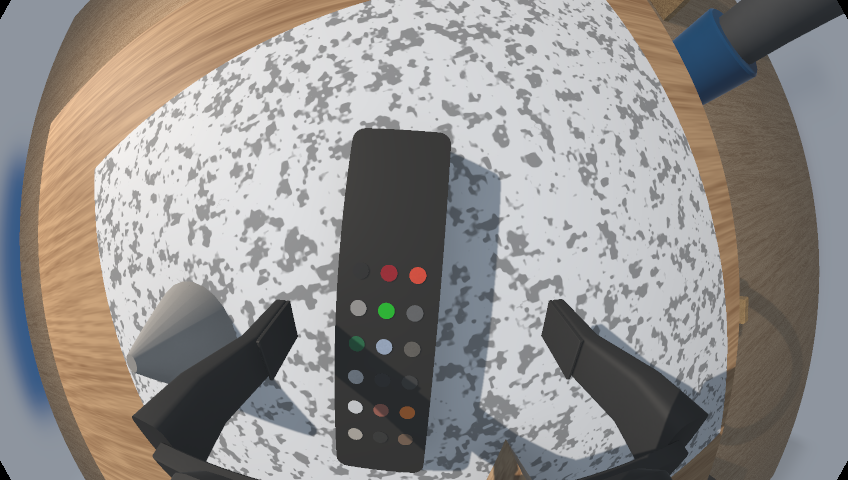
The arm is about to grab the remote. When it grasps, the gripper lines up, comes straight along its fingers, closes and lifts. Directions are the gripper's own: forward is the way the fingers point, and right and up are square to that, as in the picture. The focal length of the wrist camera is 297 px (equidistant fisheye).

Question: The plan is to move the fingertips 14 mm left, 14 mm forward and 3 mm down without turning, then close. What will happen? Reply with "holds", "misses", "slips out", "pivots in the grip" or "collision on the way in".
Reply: holds
